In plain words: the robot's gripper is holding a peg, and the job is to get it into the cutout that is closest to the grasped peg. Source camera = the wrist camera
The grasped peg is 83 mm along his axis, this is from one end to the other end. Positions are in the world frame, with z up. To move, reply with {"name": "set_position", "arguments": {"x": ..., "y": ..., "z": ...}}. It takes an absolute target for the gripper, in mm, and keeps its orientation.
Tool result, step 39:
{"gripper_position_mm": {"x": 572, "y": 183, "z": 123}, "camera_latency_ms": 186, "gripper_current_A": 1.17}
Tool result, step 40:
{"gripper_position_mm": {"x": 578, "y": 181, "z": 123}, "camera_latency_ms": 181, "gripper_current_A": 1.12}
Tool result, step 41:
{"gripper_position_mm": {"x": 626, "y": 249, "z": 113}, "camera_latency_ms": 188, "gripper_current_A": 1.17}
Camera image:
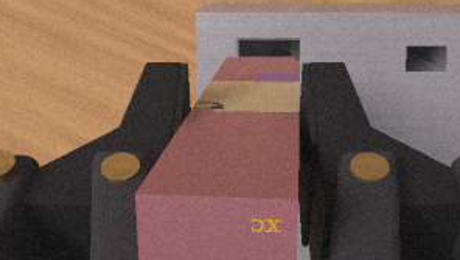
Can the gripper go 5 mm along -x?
{"name": "set_position", "arguments": {"x": 621, "y": 249, "z": 113}}
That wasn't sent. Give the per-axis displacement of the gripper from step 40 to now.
{"x": 48, "y": 68, "z": -10}
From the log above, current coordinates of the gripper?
{"x": 626, "y": 249, "z": 113}
